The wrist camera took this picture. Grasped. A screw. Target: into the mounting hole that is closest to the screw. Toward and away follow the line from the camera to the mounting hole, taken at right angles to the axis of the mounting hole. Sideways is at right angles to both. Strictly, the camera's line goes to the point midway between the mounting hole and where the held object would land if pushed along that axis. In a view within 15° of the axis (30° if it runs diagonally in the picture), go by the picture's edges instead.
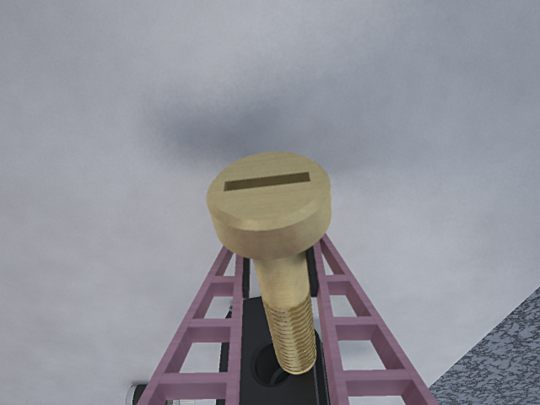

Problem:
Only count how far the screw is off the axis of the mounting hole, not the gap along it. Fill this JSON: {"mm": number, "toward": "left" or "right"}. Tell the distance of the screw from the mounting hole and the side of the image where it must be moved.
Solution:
{"mm": 11.6, "toward": "left"}

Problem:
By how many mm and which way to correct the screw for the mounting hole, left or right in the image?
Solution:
11.6 mm left

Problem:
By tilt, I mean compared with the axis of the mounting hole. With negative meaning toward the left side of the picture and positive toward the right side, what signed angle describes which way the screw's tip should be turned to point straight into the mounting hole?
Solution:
+9°

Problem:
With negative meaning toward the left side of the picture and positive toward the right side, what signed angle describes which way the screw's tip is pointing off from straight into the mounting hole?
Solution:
-9°

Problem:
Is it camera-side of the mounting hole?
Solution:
Yes.

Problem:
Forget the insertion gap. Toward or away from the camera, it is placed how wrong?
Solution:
Too much toward the camera

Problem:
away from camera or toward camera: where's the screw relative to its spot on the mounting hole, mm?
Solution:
toward camera, 9.2 mm
